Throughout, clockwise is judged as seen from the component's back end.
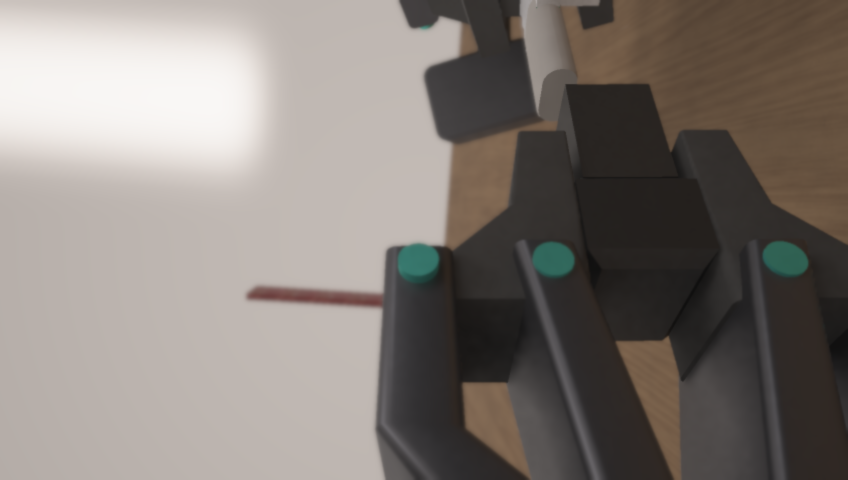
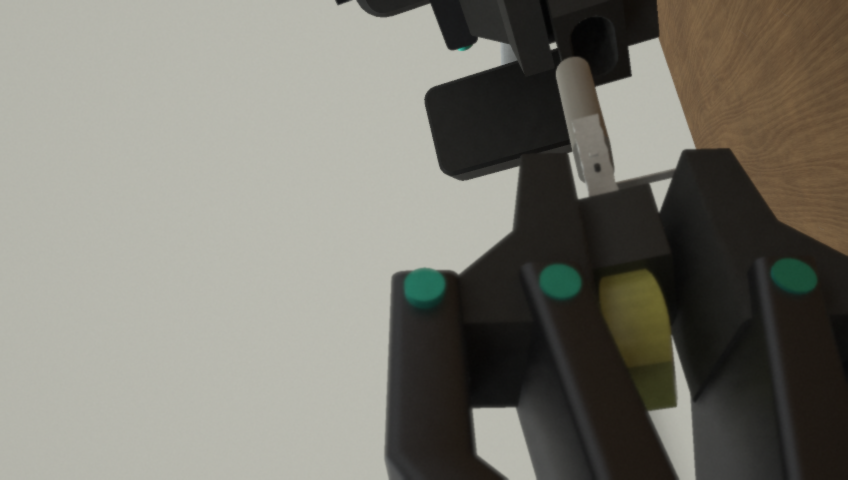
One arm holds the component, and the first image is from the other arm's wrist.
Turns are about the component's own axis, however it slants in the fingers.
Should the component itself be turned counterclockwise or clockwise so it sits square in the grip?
clockwise
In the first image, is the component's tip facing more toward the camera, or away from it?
toward
